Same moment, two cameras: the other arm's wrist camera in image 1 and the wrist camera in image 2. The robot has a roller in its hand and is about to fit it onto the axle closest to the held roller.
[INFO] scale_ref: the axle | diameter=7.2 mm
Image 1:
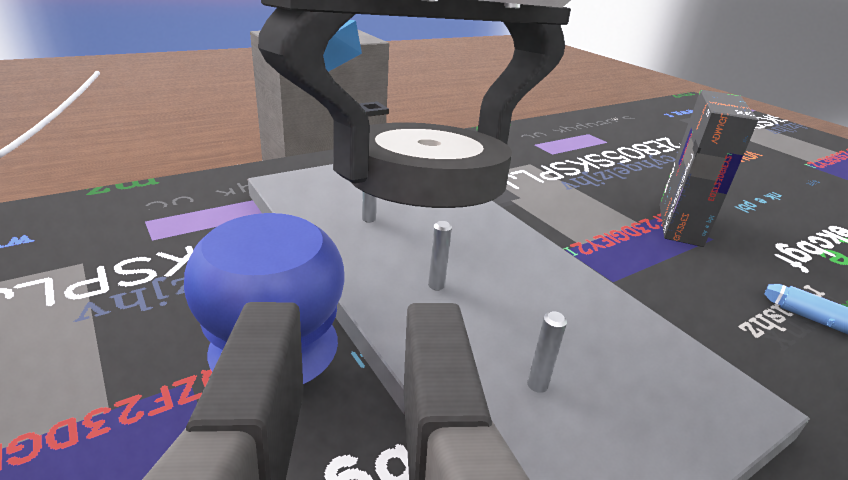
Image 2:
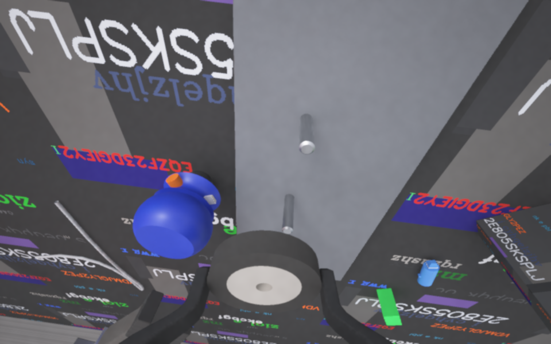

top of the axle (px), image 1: (443, 224)
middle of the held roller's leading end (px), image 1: (426, 178)
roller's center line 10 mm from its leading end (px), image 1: (428, 151)
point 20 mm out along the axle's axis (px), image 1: (448, 177)
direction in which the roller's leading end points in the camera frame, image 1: [-0.08, 0.90, 0.43]
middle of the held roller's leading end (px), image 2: (265, 263)
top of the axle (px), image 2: (287, 231)
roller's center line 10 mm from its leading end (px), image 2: (264, 281)
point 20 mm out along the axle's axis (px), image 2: (285, 261)
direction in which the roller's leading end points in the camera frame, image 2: [0.02, -0.57, 0.82]
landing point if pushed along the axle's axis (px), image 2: (270, 230)
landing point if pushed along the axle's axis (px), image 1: (421, 231)

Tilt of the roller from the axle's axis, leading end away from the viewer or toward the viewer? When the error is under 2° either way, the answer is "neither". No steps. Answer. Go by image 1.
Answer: toward

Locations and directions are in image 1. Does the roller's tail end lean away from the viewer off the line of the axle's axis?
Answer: yes

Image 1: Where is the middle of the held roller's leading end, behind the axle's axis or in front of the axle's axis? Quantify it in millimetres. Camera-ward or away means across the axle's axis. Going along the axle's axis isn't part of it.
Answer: 7.2 mm in front

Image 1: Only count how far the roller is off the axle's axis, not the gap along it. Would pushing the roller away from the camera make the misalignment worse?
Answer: No

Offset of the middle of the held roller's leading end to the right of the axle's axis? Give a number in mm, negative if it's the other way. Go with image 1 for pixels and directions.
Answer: -8.1

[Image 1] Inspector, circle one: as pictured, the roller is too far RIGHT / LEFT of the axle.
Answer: Left

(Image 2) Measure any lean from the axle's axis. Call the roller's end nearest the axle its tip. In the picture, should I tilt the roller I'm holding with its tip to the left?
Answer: No

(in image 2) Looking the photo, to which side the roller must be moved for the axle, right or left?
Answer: Right

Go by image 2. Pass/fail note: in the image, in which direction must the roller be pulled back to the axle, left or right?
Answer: Right
